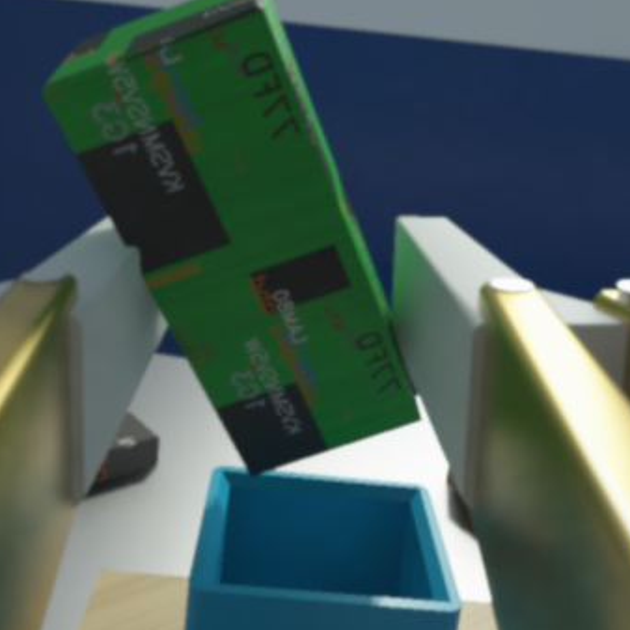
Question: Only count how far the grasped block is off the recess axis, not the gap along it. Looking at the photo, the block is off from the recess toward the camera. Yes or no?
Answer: No

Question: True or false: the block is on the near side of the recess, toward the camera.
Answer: False

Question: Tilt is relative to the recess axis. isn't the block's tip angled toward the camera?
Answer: no

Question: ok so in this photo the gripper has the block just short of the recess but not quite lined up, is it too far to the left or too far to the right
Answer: too far to the left

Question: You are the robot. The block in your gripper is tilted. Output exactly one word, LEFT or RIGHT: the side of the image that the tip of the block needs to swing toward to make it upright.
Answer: LEFT

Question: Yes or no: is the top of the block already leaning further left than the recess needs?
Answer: yes
